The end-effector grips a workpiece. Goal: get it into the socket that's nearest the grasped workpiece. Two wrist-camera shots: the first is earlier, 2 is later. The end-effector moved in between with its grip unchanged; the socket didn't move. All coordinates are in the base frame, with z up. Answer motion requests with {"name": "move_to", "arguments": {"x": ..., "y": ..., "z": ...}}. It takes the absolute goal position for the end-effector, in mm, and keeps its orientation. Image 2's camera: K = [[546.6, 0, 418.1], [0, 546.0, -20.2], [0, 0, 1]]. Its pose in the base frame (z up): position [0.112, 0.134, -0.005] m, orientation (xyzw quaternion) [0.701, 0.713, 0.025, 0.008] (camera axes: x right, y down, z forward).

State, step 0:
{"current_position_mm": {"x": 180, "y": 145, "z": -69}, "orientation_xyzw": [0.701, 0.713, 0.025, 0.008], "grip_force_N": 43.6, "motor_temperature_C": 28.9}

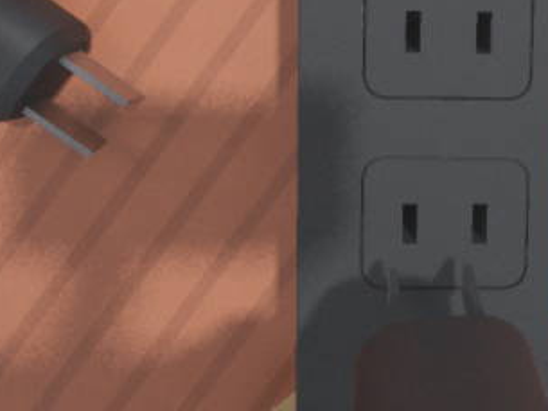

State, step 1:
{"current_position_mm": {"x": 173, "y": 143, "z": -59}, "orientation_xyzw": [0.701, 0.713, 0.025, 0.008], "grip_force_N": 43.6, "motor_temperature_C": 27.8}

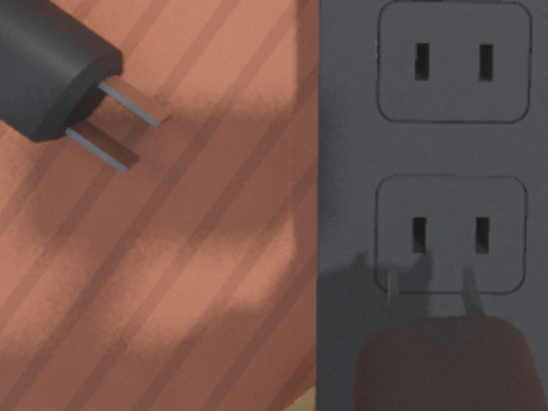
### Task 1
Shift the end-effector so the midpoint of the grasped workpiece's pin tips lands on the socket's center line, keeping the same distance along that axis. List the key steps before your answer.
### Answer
Now at {"x": 173, "y": 143, "z": -59}
Move by {"x": 0, "y": 5, "z": 0}
x: 173 + 0 = 173
y: 143 + 5 = 148
z: -59 + 0 = -59
=> {"name": "move_to", "arguments": {"x": 173, "y": 148, "z": -59}}
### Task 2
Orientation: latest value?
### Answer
[0.701, 0.713, 0.025, 0.008]
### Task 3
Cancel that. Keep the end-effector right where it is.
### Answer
{"name": "move_to", "arguments": {"x": 173, "y": 143, "z": -59}}
